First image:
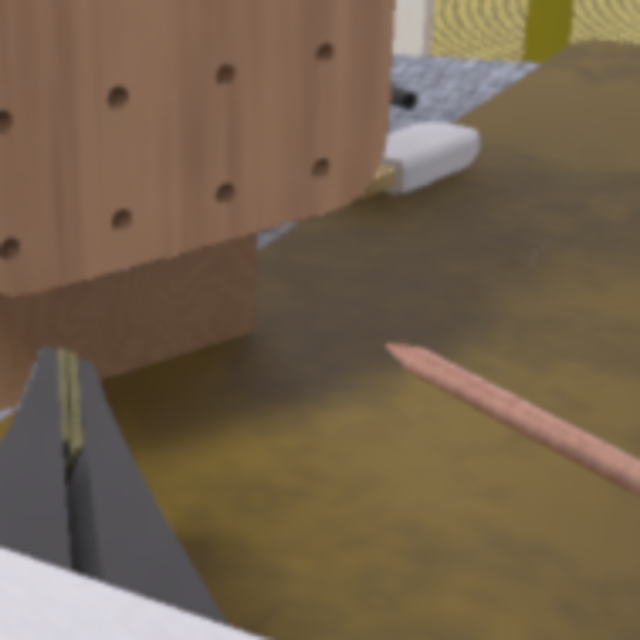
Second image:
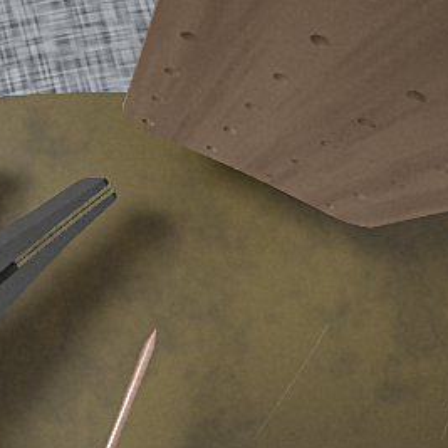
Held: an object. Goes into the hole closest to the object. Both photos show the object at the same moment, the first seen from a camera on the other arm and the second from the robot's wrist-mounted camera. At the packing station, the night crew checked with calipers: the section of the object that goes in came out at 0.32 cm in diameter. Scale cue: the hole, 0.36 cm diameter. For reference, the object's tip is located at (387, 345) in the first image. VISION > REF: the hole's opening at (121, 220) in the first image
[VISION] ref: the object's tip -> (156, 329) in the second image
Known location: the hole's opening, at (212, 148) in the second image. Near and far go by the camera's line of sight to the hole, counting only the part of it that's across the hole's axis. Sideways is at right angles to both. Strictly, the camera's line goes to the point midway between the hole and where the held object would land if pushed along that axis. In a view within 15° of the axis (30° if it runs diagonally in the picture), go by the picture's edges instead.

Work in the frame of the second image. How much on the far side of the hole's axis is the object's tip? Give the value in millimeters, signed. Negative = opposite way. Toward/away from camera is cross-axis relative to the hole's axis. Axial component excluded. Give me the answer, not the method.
+0.4
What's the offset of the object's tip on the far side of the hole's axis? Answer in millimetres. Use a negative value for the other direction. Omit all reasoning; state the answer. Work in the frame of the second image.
+0.4
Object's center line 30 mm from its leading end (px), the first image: (598, 457)
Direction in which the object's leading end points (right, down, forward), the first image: [-0.49, -0.34, 0.80]
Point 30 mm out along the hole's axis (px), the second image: (174, 247)
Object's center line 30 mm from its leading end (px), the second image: (115, 433)
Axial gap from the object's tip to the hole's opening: 52.4 mm
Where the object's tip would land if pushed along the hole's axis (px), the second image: (223, 153)
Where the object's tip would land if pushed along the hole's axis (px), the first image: (141, 215)
